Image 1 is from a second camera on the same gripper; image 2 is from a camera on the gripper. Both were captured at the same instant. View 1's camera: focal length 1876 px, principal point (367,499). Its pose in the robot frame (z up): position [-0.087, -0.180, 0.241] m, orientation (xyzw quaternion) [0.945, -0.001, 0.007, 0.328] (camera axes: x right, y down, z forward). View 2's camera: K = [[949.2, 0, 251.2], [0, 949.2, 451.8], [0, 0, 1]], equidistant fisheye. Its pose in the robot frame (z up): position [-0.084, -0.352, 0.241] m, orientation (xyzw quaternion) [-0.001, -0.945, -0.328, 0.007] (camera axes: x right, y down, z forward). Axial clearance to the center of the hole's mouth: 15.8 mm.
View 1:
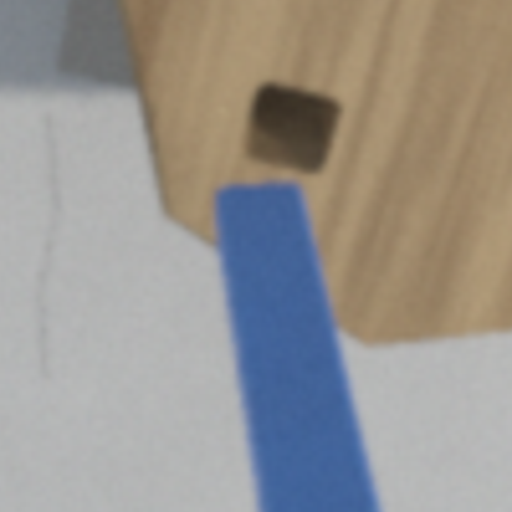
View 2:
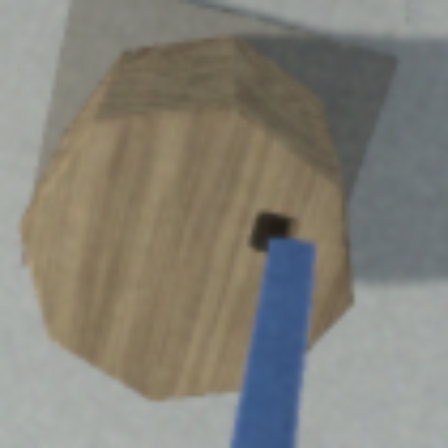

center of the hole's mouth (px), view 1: (290,128)
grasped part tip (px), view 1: (260,223)
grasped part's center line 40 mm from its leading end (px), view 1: (305,449)
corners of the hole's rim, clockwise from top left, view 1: (258,78), (345,100), (322,177), (237,157)
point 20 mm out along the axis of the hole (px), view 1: (287,226)
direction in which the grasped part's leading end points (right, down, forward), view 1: [-0.14, -0.57, 0.81]
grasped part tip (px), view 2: (291,259)
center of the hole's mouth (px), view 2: (274,234)
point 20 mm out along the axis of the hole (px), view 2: (277,279)
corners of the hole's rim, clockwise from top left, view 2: (258,208), (302,220), (289,258), (246,248)
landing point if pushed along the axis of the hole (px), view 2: (287,224)
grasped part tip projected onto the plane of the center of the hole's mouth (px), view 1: (264,147)
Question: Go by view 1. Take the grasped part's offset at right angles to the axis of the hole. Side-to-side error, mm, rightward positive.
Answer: -2.6 mm
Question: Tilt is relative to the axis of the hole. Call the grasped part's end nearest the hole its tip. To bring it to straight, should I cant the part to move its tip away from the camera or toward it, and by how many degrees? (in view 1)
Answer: Tip toward the camera, 3°
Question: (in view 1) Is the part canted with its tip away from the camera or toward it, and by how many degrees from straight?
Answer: Tip away from the camera, 3°
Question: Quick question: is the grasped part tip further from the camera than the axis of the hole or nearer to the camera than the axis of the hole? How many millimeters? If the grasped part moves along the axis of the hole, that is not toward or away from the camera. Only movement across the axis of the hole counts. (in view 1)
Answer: further, 2.3 mm
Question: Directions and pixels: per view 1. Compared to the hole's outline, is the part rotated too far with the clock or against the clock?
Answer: against
